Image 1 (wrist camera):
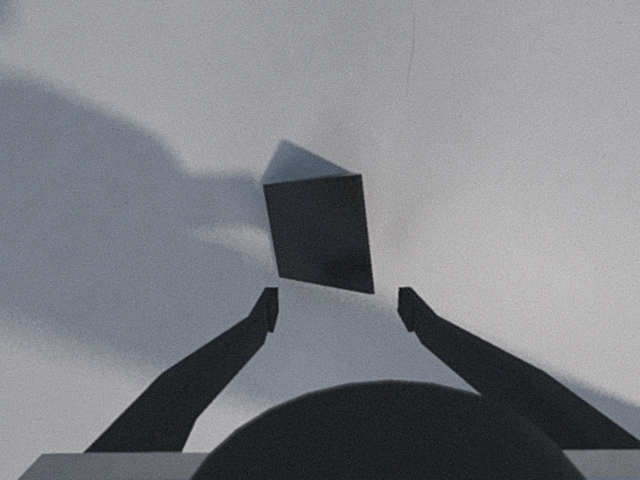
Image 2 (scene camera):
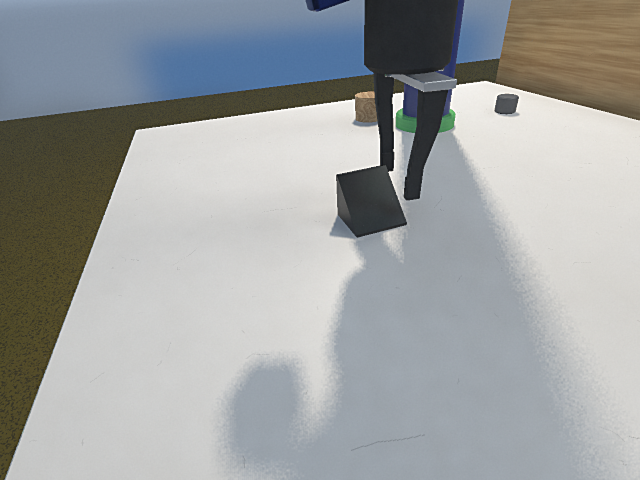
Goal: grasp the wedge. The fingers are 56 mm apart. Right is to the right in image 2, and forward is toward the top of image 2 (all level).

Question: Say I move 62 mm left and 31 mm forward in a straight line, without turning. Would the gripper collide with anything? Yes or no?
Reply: Yes
